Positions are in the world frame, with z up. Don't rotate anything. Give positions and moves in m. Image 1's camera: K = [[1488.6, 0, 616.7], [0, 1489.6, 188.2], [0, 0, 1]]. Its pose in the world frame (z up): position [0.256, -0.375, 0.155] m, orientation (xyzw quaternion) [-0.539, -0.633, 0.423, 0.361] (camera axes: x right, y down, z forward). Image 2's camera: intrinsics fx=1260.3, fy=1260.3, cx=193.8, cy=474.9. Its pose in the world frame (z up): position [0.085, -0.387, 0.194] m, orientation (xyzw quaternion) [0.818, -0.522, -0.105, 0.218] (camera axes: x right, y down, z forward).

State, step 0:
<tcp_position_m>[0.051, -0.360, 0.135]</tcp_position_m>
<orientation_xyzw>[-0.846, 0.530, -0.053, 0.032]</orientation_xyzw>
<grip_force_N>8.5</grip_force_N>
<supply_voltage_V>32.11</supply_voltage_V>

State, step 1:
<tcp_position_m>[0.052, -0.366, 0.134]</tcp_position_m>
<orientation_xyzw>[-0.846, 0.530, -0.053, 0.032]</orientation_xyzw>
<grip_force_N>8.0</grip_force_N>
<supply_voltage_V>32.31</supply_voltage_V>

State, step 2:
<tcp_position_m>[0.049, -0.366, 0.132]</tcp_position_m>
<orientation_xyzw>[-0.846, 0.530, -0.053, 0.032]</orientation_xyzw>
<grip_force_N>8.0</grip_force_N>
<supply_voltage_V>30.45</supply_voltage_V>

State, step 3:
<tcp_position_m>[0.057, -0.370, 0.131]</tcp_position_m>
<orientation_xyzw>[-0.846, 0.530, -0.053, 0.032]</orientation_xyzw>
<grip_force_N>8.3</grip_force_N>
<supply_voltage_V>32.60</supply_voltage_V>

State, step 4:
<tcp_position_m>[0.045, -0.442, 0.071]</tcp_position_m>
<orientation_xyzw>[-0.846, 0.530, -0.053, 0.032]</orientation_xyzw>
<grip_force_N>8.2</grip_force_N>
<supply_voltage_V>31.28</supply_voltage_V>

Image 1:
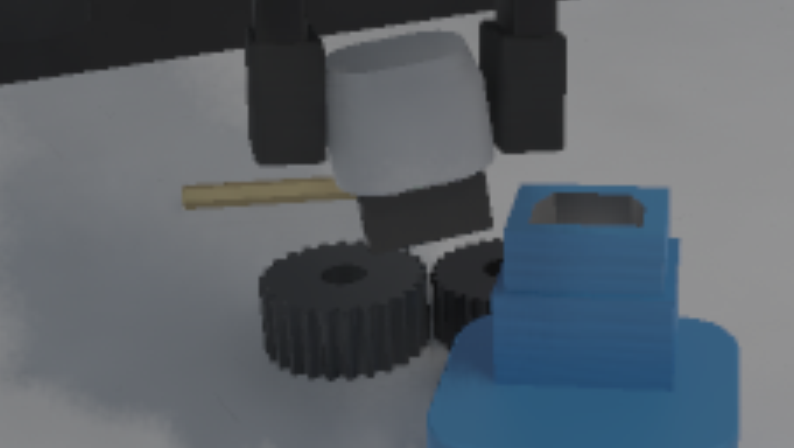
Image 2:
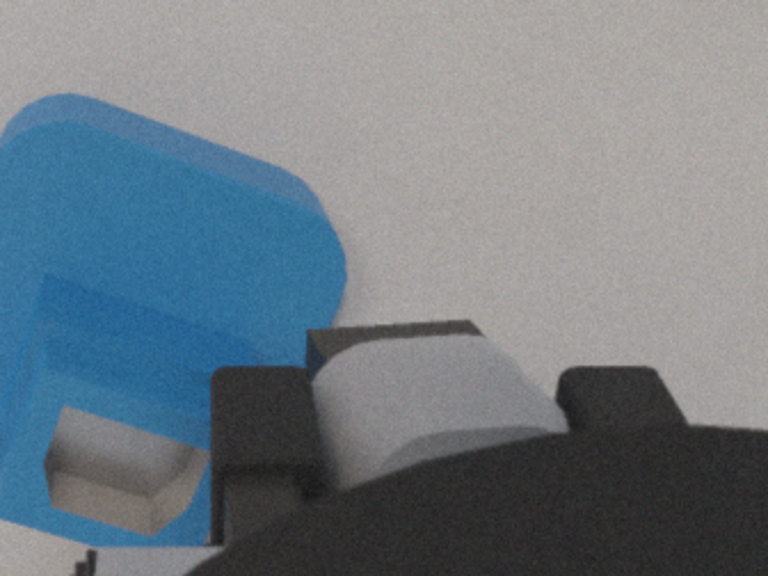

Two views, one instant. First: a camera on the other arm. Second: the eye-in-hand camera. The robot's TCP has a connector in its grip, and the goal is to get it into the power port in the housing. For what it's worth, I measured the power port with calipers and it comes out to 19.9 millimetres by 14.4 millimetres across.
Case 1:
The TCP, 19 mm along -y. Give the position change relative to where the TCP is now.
[0.000, -0.019, 0.000]

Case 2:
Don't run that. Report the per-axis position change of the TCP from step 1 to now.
[-0.007, -0.076, -0.063]

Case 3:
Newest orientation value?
[-0.846, 0.530, -0.053, 0.032]
